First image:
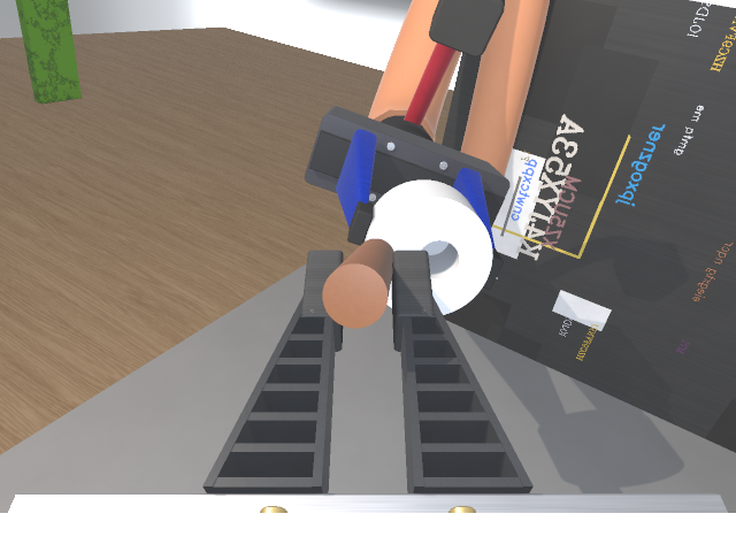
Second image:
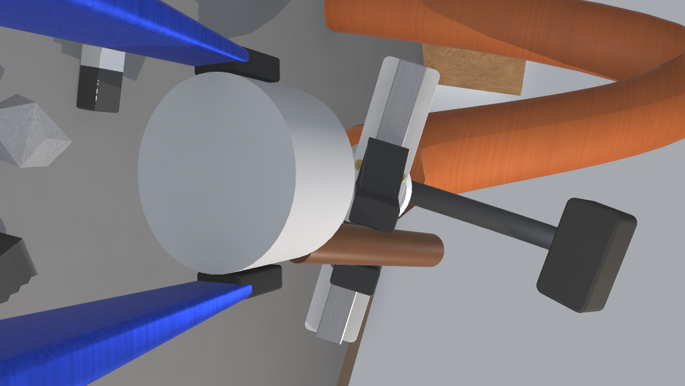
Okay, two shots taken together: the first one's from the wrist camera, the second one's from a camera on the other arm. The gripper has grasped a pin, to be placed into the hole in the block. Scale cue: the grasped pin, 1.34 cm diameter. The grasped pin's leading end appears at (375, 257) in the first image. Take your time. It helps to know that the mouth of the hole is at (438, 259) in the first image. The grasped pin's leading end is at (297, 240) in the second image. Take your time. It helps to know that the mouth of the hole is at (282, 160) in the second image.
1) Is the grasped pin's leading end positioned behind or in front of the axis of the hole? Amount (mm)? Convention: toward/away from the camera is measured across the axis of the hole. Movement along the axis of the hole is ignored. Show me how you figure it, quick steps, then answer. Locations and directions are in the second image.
The second image: tip at (297, 240), hole at (282, 160)
The first image: tip at (375, 257), hole at (438, 259)
Let g be the gap along the axis, d the offset away from the second image's camera, and s the offset downward in the second image
s ≈ 23.4 mm
In the second image it looks 5.5 mm out along the axis: 0.56 g - 0.82 d + 0.11 s = 5.5
In the first image it looks -7.3 mm out along the axis: 0.36 g + 0.68 d - 0.63 s = -7.3
Solving: g = 12.0 mm, d = 4.6 mm
Answer: 4.6 mm behind

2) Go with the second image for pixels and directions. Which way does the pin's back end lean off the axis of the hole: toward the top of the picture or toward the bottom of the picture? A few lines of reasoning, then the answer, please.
Tip at (297, 240)
50 mm back along its center line: (392, 247)
If it were straight, that would be at (368, 227)
The difference has a component of 20.1 px toward the bottom of the picture
At about 2.7 px/mm, that's 20.1 / 2.7 = 7.4 mm
Its back end leans asin(7.4 / 50) = 9° that way, so its tip points toward the top of the picture
Answer: Down

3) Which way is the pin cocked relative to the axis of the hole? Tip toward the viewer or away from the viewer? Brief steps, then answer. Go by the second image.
Tip at (297, 240)
50 mm back along its center line: (392, 247)
If it were straight, that would be at (368, 227)
The difference has a component of 24.4 px toward the viewer
At about 2.45 px/mm, that's 24.4 / 2.45 = 10.0 mm
Its back end leans asin(10.0 / 50) = 12° that way, so its tip points away from the viewer
Answer: Away
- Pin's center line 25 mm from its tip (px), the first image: (371, 266)
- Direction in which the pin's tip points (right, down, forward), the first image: [0.07, -0.14, 0.99]
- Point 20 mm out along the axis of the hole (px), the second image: (318, 162)
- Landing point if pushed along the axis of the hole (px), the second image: (274, 245)
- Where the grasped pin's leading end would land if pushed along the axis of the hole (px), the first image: (375, 246)

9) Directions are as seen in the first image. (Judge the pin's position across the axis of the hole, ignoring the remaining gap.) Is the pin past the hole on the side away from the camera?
No

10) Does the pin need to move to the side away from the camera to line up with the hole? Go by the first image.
Yes

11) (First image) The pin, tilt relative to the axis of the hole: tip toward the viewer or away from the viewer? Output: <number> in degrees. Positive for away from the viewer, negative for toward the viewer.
14
